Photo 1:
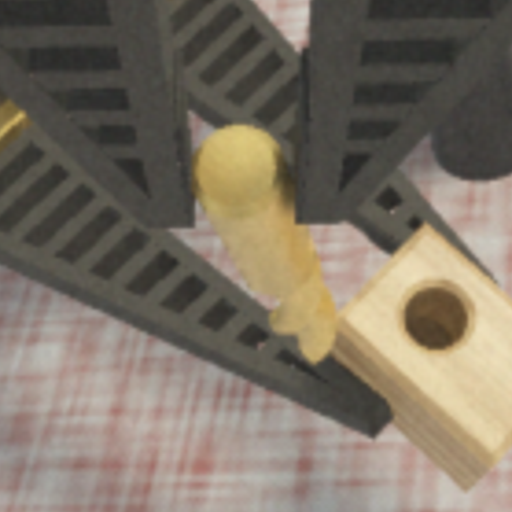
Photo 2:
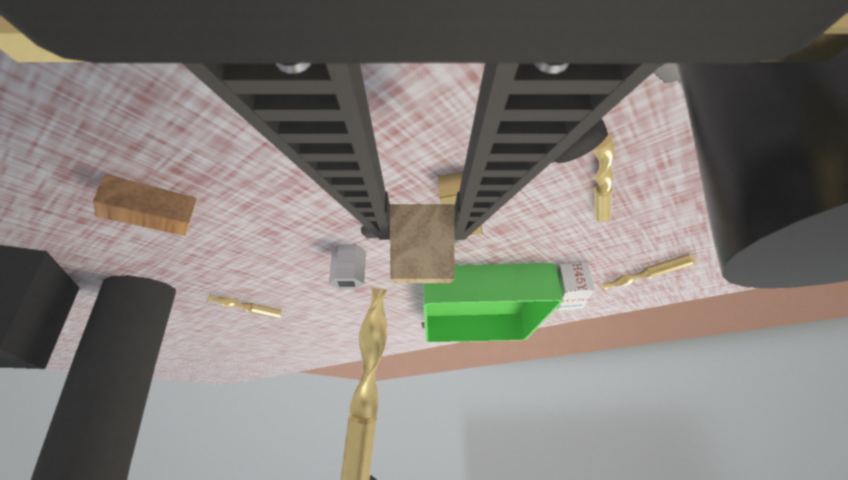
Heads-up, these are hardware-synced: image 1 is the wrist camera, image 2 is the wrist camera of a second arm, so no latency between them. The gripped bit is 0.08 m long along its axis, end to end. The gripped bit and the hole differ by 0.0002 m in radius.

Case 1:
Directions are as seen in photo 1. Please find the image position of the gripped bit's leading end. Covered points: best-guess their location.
(310, 331)
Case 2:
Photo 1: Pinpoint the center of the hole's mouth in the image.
(436, 316)
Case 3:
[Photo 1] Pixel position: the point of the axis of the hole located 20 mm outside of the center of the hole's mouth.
(453, 280)
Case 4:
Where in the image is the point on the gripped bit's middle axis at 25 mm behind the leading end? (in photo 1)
(293, 294)
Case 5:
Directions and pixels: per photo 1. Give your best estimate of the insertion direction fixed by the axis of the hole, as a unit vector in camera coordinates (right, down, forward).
[-0.03, 0.31, 0.95]
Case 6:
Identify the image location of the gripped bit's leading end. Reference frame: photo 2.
(379, 288)
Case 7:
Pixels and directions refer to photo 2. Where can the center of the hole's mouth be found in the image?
(423, 279)
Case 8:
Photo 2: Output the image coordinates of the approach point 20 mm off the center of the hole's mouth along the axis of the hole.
(423, 331)
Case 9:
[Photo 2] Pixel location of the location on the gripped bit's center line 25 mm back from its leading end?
(370, 359)
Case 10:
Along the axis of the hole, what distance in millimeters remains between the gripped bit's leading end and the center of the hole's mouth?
1.5 mm
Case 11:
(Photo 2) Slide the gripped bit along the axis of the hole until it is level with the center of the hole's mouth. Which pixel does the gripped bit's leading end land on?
(379, 283)
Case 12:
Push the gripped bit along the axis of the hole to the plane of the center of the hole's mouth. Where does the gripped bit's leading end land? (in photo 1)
(310, 334)
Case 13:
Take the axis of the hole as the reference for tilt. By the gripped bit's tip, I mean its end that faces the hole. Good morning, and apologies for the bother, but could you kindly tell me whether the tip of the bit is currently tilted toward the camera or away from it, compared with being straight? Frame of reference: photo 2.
Away
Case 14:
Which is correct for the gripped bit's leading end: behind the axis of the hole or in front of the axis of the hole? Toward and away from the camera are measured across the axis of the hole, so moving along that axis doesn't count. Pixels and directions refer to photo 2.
in front
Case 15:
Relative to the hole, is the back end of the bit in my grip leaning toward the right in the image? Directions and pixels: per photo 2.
No
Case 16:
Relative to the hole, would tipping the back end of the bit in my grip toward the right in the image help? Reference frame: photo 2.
Yes
